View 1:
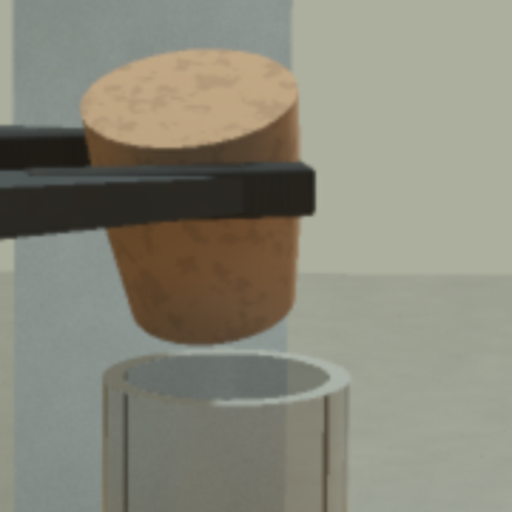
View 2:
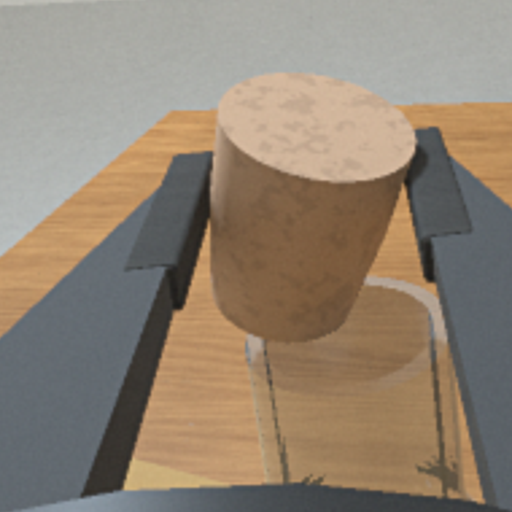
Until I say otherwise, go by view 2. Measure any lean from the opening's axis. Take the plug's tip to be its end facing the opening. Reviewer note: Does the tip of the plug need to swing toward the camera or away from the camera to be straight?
The tip needs to swing 12.8° toward the camera.
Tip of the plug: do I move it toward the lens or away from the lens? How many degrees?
Toward the lens, 12.8°
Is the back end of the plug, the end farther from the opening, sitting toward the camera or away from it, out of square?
Toward the camera
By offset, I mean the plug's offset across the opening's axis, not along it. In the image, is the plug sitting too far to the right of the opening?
No
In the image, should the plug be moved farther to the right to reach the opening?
Yes
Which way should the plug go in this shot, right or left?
It should go right.
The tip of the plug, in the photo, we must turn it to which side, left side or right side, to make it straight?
right
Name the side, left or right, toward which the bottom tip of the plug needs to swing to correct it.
right
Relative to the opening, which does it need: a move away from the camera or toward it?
toward
